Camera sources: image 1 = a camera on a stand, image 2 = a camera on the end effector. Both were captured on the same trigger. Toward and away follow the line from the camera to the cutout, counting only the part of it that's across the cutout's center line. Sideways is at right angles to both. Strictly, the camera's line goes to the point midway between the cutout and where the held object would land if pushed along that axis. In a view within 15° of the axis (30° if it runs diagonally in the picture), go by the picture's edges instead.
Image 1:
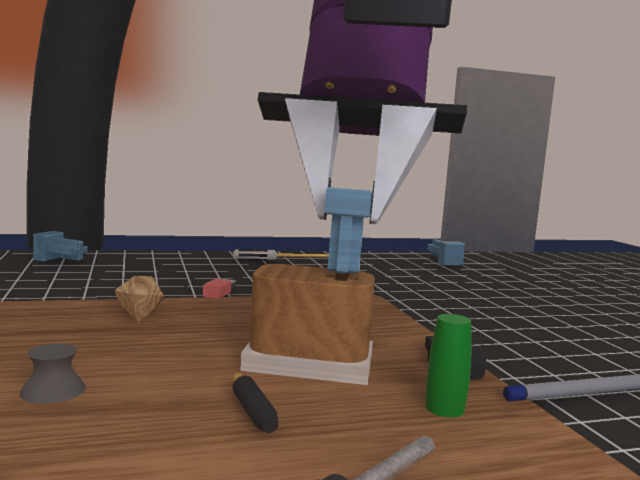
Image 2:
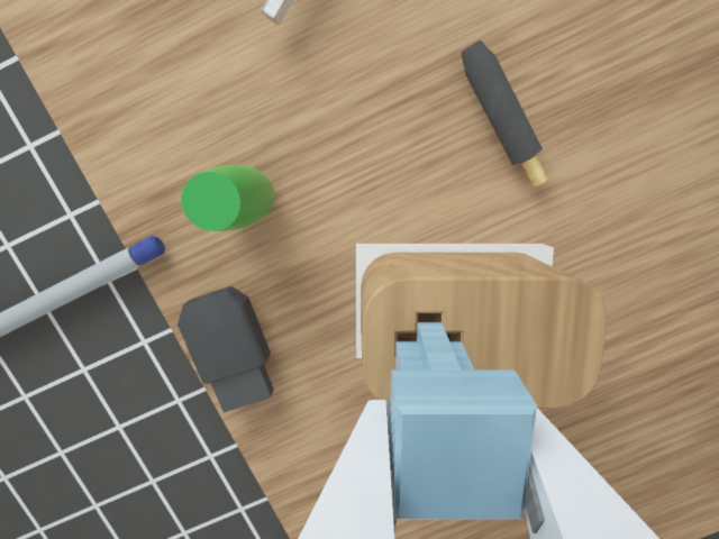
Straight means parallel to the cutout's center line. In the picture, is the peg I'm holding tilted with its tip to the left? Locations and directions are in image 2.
No

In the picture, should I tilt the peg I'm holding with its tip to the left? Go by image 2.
Yes

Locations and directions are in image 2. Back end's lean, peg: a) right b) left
b

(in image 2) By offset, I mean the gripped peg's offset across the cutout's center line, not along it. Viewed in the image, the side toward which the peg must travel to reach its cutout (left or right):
Right

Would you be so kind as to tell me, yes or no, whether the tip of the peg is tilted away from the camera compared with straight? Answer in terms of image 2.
No

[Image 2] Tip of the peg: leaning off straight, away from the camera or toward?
Toward

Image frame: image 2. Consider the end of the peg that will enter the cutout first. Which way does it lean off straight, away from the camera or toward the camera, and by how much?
Toward the camera, 5°
